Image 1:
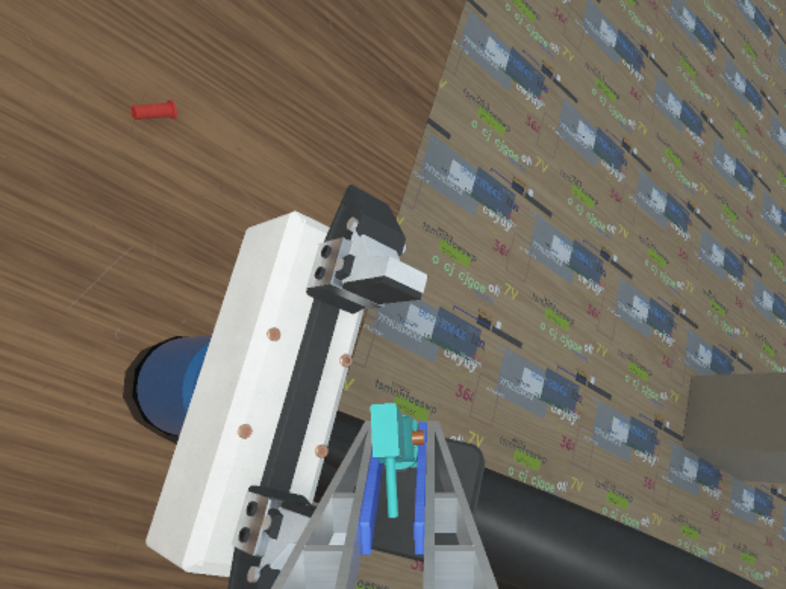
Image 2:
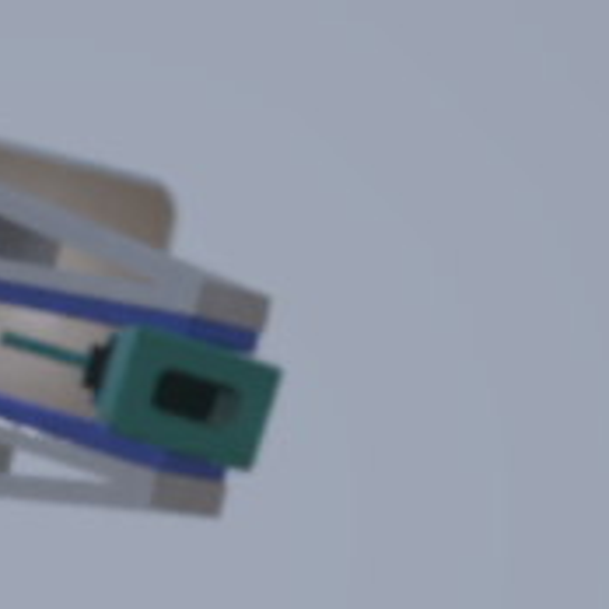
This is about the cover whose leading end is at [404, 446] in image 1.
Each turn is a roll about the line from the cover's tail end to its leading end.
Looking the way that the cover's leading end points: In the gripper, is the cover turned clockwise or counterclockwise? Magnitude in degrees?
counterclockwise, 4°

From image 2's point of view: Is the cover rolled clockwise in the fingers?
yes
